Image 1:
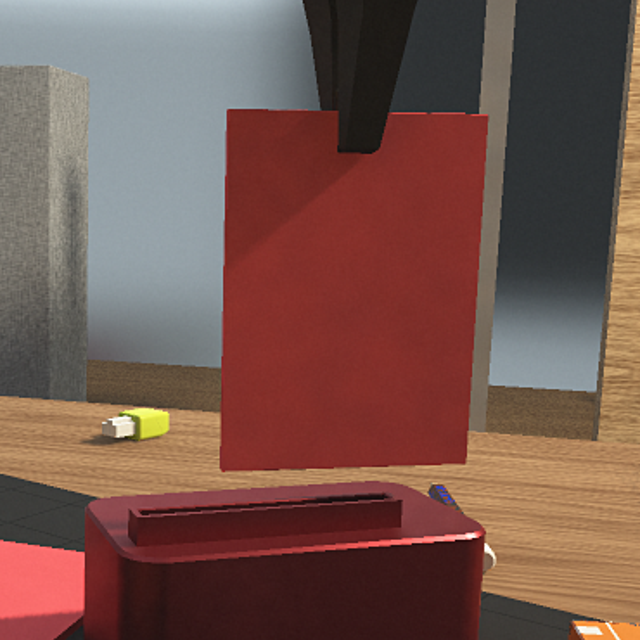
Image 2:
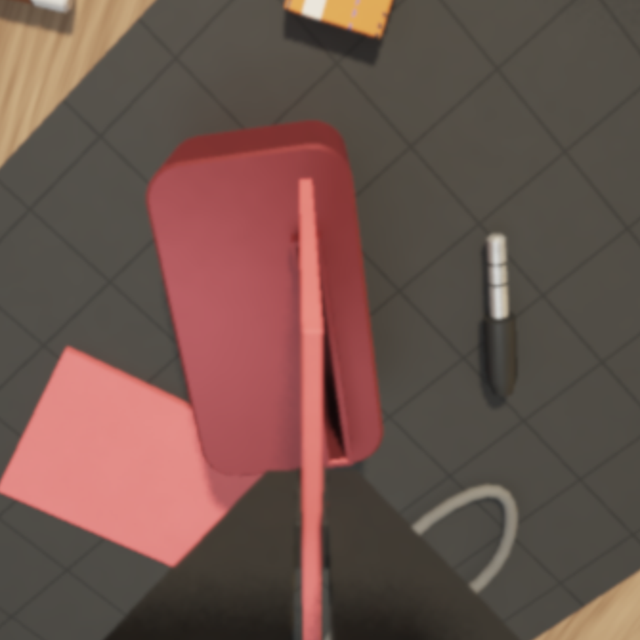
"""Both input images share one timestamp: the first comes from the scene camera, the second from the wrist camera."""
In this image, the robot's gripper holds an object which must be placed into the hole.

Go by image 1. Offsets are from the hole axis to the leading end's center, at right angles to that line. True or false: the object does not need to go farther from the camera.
True

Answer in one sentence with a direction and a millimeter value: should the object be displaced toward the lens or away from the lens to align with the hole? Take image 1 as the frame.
It should be displaced 11.2 mm toward the lens.

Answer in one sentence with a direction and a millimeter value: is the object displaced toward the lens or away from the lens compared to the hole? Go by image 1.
It is displaced 11.2 mm away from the lens.

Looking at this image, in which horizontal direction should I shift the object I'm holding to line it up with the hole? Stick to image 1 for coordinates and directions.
To the left.
